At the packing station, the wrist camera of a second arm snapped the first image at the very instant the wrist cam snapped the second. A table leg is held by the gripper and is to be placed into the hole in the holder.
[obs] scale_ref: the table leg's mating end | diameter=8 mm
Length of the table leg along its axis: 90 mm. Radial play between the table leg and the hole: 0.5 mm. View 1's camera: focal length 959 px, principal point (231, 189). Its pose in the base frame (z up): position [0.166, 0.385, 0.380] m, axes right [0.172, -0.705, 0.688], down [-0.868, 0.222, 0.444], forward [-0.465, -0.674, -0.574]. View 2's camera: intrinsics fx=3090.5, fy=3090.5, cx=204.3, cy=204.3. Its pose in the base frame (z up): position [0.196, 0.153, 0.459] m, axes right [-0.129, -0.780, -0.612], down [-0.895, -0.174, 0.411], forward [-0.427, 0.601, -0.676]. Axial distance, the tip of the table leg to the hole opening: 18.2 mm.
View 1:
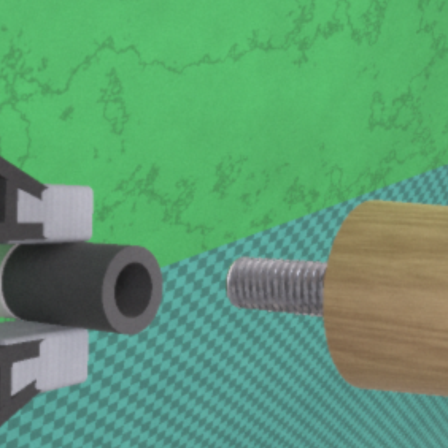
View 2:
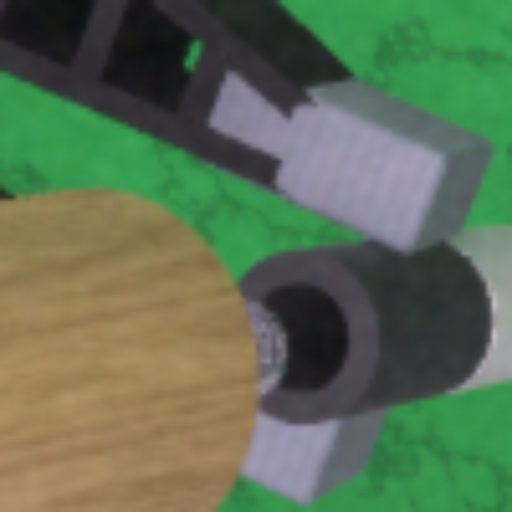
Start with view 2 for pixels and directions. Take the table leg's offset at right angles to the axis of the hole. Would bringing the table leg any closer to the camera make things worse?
Yes
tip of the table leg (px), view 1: (239, 282)
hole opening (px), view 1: (133, 290)
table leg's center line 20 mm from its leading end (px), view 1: (355, 292)
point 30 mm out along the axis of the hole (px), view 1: (291, 306)
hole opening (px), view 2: (299, 337)
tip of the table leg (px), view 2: (243, 349)
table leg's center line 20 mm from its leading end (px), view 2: (110, 372)
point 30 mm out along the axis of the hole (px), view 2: (115, 369)
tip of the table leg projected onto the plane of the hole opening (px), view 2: (347, 331)
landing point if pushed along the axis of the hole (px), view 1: (149, 274)
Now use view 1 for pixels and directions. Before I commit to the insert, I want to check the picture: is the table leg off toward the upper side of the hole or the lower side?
It's off toward the upper side in the picture.
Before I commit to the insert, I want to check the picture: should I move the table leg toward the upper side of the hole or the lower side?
Move it toward the lower side in the picture.
